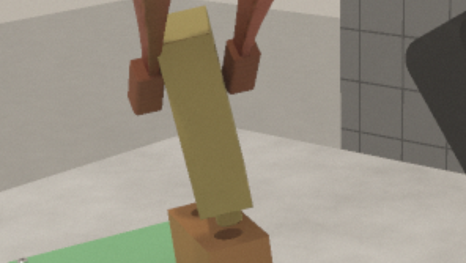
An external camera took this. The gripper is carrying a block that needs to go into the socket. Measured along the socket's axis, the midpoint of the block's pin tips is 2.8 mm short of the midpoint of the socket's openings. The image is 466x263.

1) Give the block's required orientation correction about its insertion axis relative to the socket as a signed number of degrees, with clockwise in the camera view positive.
-16°

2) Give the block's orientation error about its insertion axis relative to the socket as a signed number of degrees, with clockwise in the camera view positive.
16°

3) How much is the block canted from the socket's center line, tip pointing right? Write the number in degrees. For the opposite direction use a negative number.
5

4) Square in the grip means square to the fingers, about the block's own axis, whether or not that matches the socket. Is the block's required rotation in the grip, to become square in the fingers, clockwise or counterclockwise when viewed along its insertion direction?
Counterclockwise

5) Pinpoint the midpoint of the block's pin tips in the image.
[228, 209]

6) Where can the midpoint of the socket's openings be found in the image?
[216, 222]

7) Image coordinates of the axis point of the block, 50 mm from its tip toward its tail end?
[193, 71]

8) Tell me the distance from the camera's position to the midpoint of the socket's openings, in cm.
43.3 cm

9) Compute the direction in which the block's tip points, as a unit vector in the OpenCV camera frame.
[0.20, 0.91, 0.35]

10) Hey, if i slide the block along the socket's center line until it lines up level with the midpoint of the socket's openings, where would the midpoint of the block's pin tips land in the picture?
[229, 216]

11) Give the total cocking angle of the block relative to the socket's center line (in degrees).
5 degrees
